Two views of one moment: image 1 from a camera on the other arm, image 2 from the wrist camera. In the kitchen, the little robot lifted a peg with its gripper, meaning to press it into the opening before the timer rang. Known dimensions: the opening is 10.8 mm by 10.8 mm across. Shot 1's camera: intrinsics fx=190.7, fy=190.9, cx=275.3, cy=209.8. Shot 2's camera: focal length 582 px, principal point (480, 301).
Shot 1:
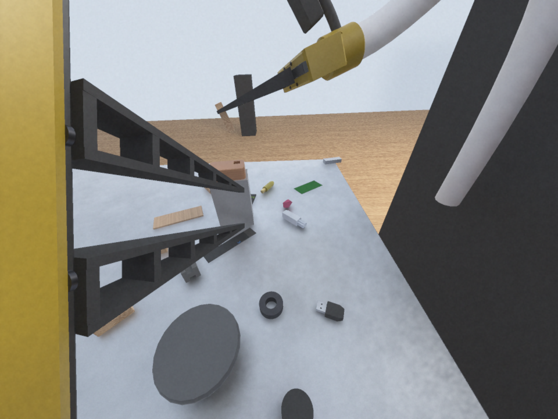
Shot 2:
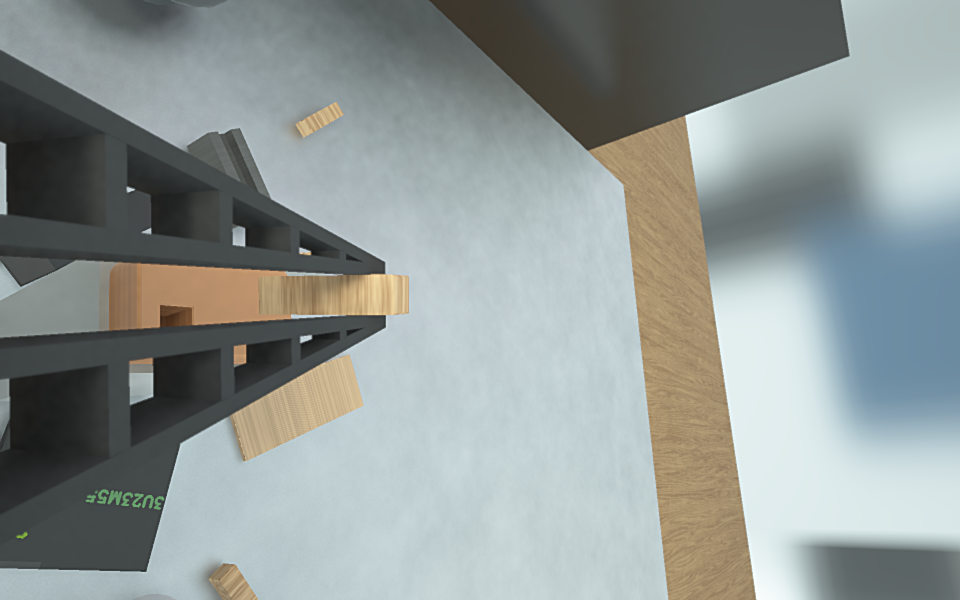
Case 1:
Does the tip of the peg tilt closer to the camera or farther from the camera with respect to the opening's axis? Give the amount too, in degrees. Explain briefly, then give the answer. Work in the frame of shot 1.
If it were straight, the peg would be seen about 75° from end-on
It's seen about 86° from end-on
Its rear end leans 86 - 75 = 11° farther from the camera, so its tip points closer to the camera
Final answer: 11° closer

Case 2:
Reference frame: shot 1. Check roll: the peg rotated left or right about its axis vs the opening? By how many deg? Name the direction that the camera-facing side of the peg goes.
8° right

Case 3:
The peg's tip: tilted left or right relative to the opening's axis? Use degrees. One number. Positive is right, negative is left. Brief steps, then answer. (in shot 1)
Tip at (231, 131)
30 mm back along its center line: (221, 111)
If it were straight, that would be at (228, 109)
The difference has a component of 6.6 px left
At about 0.69 px/mm, that's 6.6 / 0.69 = 9.6 mm
Its rear end leans asin(9.6 / 30) = 19° that way, so its tip points right
Final answer: 19
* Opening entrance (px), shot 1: (236, 162)
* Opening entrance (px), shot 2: (177, 321)
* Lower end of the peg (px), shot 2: (269, 295)
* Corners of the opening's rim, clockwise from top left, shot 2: (160, 304), (192, 307), (193, 338), (161, 336)
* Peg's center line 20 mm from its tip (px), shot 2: (331, 295)
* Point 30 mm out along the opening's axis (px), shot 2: (228, 305)
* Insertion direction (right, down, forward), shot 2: [-0.81, 0.19, 0.55]
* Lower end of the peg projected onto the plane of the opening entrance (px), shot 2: (176, 324)
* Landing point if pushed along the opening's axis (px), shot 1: (237, 162)
